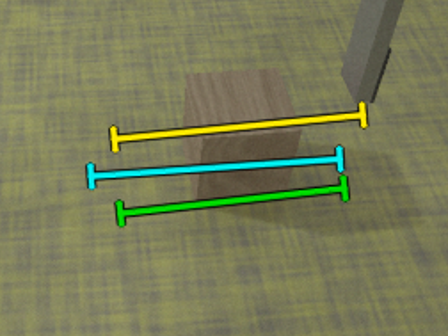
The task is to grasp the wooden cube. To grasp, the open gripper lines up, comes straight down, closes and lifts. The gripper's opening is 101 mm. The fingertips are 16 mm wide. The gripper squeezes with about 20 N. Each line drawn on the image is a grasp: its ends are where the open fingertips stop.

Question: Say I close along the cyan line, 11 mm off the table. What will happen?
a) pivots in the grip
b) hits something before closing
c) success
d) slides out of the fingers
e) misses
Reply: c
